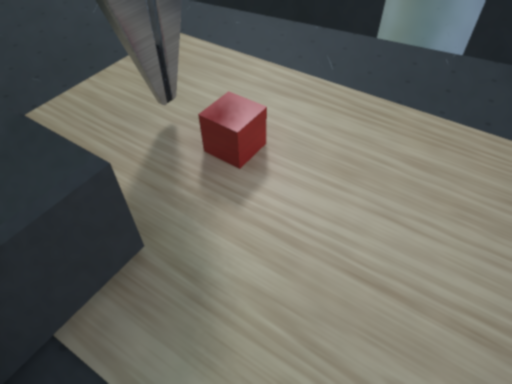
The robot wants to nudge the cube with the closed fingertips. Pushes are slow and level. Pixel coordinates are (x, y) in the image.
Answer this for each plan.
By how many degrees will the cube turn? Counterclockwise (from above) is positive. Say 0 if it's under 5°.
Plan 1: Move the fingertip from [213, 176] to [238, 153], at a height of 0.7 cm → 30
